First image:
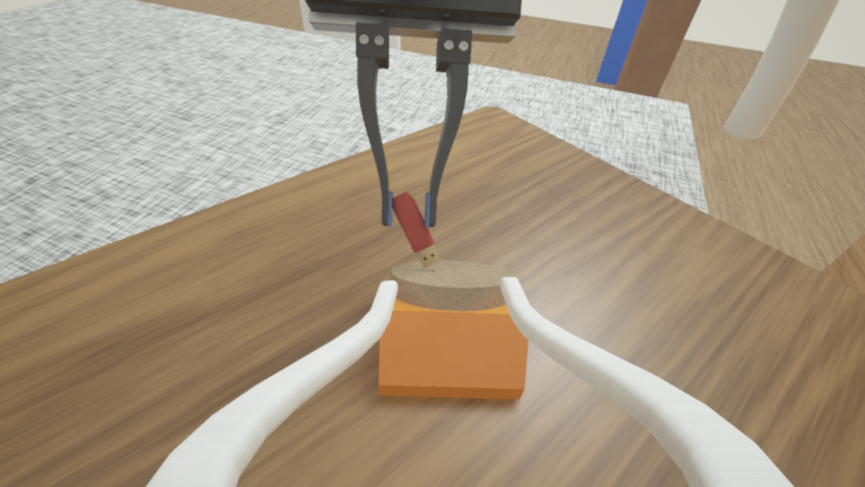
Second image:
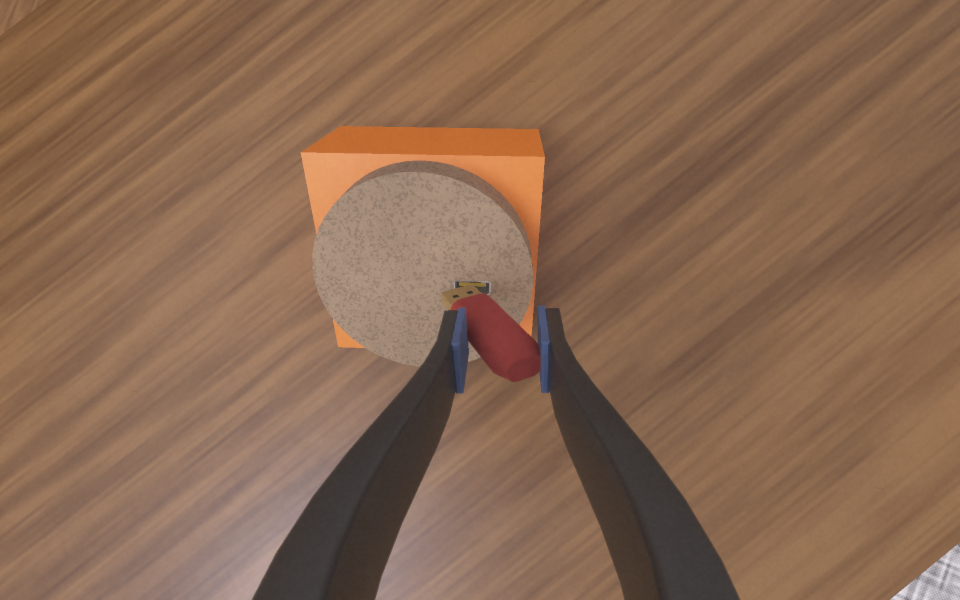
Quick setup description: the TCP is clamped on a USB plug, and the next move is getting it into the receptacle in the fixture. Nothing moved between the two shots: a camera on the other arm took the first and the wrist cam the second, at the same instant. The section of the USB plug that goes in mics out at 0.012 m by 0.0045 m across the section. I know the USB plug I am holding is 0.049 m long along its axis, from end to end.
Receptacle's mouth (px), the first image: (424, 270)
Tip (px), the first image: (432, 263)
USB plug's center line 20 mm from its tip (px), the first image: (419, 236)
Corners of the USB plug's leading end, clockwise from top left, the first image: (423, 267), (440, 259), (440, 260), (424, 268)
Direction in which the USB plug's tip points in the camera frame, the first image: [0.42, 0.88, 0.21]
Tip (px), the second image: (457, 293)
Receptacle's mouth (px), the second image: (472, 287)
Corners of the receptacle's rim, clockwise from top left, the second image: (454, 281), (489, 282), (489, 294), (455, 293)
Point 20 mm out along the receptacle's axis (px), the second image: (467, 318)
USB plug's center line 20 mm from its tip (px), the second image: (480, 319)
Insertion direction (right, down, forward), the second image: [0.06, -0.52, 0.85]
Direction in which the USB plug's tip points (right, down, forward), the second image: [-0.40, -0.42, 0.81]
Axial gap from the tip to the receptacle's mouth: 4.5 mm
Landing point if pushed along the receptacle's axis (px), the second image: (458, 287)
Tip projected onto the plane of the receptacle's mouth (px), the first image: (431, 270)
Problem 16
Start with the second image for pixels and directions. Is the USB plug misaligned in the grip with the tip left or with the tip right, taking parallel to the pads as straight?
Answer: Left
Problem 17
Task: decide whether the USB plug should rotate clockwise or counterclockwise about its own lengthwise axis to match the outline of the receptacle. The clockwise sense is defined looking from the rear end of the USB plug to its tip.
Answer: Clockwise
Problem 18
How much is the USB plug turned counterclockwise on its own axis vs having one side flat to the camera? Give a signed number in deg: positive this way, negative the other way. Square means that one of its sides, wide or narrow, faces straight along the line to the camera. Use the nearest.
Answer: -32
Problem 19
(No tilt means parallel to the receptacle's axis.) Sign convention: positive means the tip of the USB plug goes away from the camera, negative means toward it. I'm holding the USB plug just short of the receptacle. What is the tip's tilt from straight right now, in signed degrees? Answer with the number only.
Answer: 9
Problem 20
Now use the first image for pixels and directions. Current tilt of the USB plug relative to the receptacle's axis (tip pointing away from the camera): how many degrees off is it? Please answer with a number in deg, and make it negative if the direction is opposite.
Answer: 5
